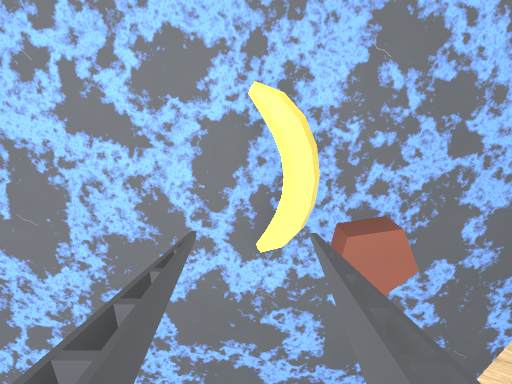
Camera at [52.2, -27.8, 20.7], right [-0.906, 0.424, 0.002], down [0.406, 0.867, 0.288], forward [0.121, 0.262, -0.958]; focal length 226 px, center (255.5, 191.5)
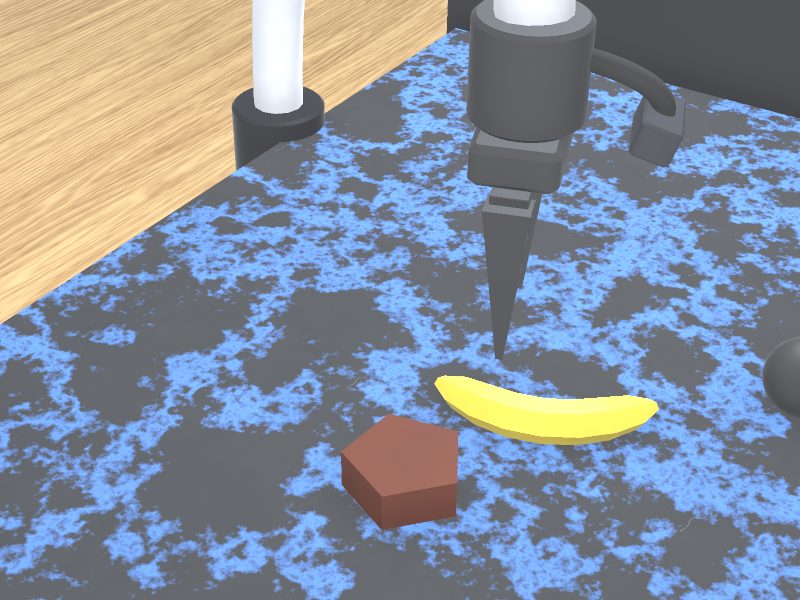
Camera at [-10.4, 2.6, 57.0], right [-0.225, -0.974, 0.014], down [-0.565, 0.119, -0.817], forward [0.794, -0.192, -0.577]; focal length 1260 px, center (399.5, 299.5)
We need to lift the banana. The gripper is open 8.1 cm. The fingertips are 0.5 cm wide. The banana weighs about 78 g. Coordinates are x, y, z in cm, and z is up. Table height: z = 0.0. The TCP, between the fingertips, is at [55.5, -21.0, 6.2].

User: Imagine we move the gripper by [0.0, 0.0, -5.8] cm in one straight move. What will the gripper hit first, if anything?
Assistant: The banana

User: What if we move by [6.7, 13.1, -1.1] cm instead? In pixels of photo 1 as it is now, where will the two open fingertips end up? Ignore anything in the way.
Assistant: [205, 369] and [291, 370]

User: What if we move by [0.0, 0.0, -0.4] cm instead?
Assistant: [197, 231] and [309, 233]
